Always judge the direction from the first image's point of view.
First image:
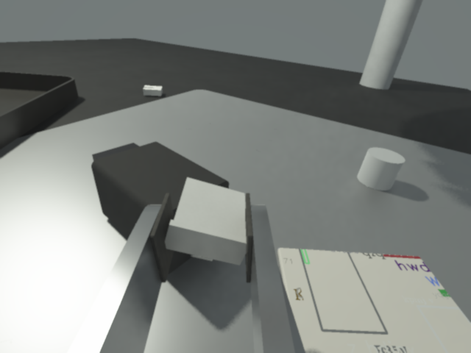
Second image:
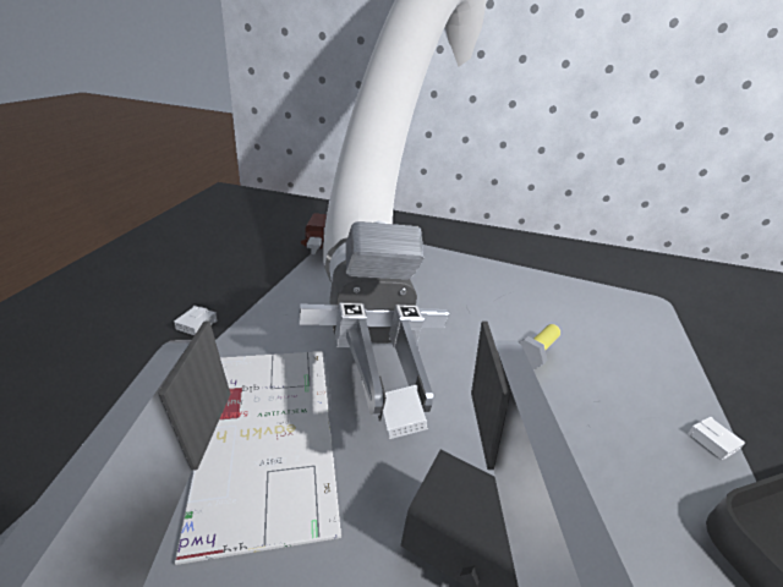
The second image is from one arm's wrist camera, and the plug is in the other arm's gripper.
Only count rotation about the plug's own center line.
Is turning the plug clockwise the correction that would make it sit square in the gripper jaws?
No
